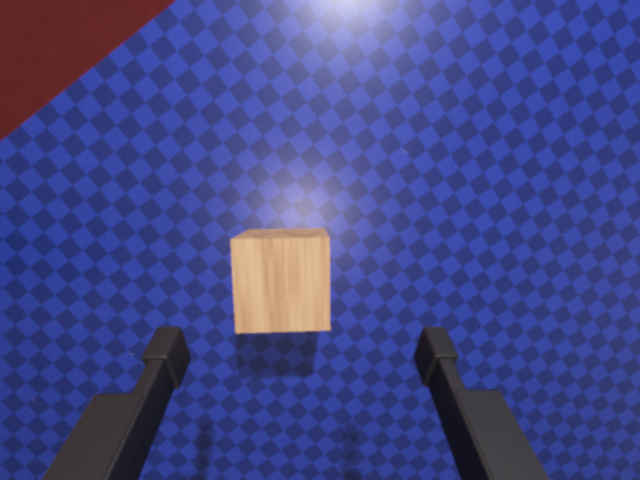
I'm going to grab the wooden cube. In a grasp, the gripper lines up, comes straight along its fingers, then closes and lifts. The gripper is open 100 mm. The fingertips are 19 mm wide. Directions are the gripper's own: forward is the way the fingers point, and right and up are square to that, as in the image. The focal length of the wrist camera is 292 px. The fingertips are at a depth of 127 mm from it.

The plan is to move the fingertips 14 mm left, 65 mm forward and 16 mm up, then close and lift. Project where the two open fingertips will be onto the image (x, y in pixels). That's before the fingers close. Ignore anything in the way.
(195, 231) and (366, 233)

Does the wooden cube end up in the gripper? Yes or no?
Yes

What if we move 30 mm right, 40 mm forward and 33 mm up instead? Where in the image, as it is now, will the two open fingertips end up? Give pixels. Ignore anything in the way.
(264, 229) and (464, 233)

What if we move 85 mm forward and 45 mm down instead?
(238, 287) and (370, 288)

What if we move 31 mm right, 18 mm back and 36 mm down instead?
(260, 430) and (478, 426)

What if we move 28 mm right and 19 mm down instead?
(256, 369) and (465, 368)
